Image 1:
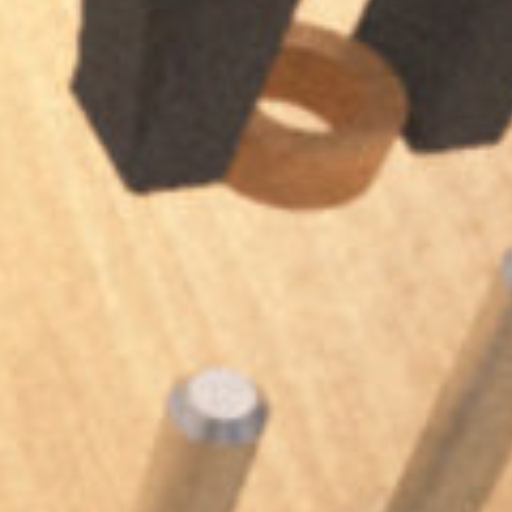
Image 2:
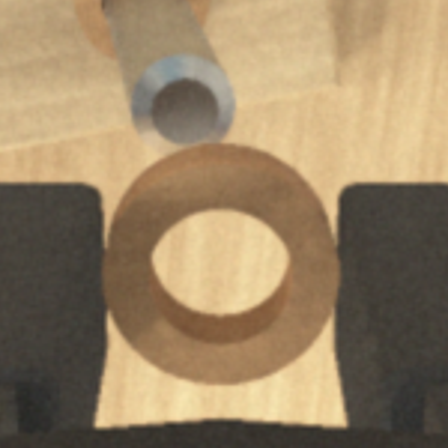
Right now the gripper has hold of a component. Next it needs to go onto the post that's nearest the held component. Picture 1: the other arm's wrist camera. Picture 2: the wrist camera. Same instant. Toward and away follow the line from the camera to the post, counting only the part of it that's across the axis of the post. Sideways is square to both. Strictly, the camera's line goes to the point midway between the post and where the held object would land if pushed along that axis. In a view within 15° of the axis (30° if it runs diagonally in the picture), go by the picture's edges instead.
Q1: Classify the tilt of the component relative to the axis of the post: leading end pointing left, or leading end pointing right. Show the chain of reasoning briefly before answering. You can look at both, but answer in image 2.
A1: Leading end at (220, 251)
10 mm back along its center line: (220, 304)
If it were straight, that would be at (238, 303)
The difference has a component of 17.2 px left
At about 15.28 px/mm, that's 17.2 / 15.28 = 1.1 mm
Its tail end leans asin(1.1 / 10) = 6° that way, so its leading end points right
So: Right
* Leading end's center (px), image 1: (280, 143)
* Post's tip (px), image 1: (222, 393)
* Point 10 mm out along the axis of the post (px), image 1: (249, 314)
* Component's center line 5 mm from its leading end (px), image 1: (303, 92)
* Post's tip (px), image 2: (185, 111)
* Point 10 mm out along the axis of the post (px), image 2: (197, 143)
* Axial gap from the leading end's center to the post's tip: 26.1 mm
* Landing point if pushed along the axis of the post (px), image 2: (185, 149)
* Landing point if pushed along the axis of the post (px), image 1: (207, 366)
